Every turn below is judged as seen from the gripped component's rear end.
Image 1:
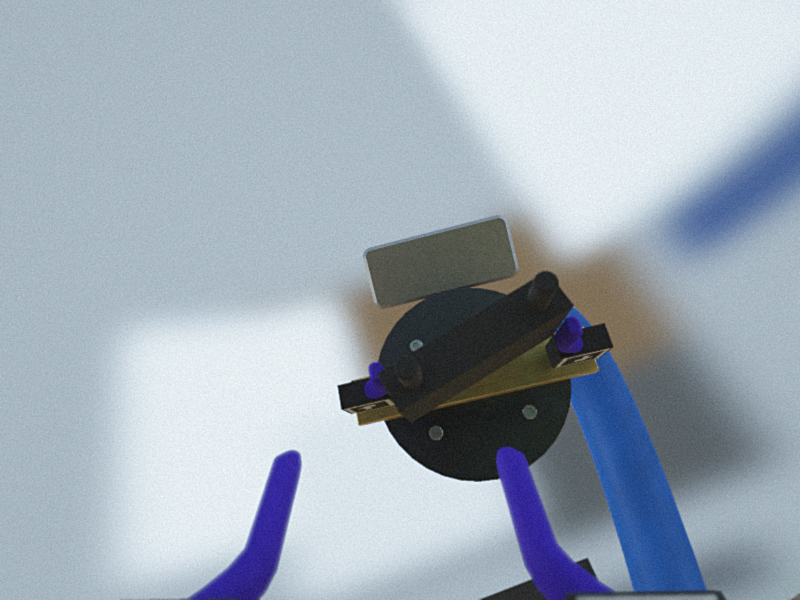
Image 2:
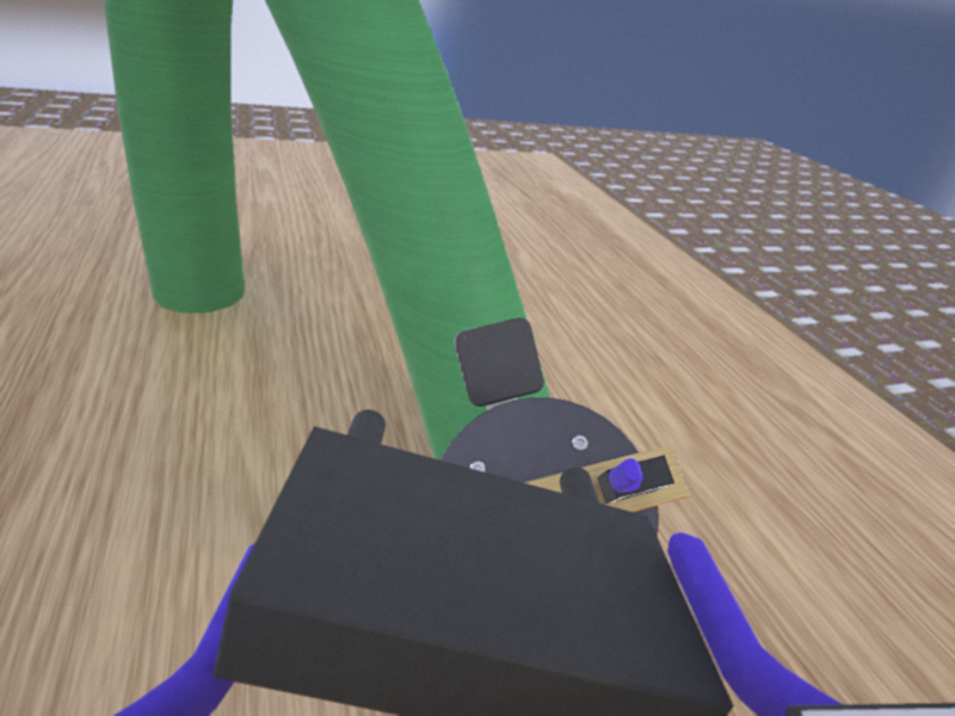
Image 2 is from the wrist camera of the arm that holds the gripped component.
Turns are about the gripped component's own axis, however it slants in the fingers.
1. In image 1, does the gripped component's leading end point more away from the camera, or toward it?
toward
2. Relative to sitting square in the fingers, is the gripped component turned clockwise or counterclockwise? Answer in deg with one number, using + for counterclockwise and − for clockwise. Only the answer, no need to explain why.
-18
